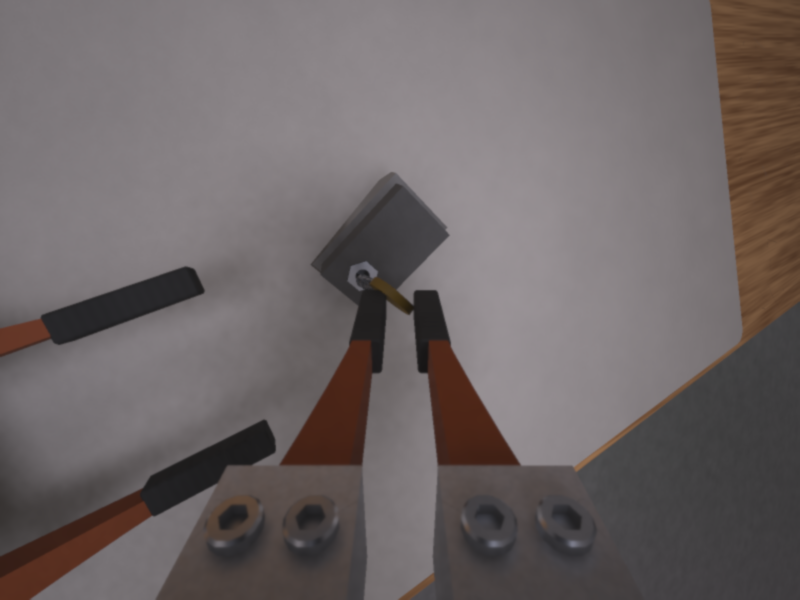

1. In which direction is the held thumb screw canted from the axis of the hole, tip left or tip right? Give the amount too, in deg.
left, 21°
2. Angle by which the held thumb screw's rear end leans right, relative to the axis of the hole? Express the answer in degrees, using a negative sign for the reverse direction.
+21
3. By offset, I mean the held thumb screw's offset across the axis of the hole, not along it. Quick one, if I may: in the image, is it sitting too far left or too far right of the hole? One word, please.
left
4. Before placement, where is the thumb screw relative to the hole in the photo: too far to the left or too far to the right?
It's too far to the left.
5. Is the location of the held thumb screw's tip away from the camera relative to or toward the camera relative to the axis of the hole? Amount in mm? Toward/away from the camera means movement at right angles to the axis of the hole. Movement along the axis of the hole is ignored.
toward, 2.3 mm
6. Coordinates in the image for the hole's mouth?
(362,276)
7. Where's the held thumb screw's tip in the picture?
(361,280)
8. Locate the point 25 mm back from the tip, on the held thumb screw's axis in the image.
(394,297)
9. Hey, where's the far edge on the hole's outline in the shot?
(364,283)
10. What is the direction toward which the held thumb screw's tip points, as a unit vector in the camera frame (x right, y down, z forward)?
[-0.50, -0.26, 0.83]
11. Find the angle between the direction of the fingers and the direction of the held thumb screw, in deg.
31°
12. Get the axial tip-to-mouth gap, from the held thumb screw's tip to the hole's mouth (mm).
11.7 mm
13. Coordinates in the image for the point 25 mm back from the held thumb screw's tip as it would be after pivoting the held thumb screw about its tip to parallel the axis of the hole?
(367,305)
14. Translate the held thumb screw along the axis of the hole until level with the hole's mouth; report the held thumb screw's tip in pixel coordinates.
(359,271)
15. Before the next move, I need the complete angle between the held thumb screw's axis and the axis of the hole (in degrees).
21°
